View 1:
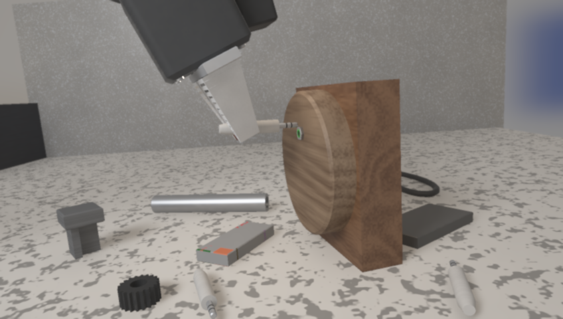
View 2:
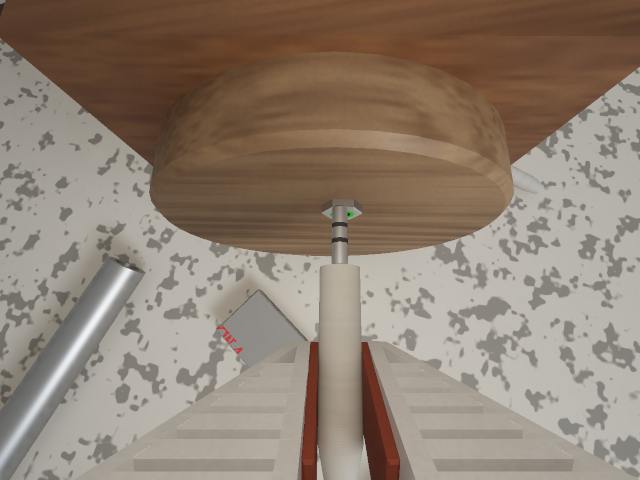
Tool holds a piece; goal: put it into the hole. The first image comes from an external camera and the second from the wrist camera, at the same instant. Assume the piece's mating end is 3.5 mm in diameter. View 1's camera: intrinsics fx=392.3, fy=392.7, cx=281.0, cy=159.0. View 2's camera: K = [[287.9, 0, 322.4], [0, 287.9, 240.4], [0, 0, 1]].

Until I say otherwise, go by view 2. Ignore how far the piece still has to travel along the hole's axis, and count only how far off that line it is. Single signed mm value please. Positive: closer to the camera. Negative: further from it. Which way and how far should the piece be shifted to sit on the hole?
-6.0

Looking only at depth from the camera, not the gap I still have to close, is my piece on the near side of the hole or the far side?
It's on the near side.
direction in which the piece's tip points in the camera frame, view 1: [0.96, -0.08, 0.27]
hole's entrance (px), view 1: (298, 133)
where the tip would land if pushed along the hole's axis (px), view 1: (297, 124)
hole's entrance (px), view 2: (342, 214)
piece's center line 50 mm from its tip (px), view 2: (340, 462)
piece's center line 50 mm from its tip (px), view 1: (225, 128)
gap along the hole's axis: 0.2 mm
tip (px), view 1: (297, 124)
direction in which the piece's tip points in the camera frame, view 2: [0.01, -0.97, 0.26]

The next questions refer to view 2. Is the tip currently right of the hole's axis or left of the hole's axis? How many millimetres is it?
left, 0.6 mm
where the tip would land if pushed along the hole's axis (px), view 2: (339, 206)
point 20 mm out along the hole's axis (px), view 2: (342, 296)

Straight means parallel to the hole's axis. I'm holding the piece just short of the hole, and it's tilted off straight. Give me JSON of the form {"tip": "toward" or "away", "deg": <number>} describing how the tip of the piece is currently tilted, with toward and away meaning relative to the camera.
{"tip": "away", "deg": 2}

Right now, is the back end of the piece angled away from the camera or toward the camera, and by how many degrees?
Toward the camera, 2 degrees
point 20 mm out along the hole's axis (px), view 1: (270, 136)

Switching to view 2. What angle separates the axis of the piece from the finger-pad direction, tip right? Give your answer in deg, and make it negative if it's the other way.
1
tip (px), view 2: (339, 206)
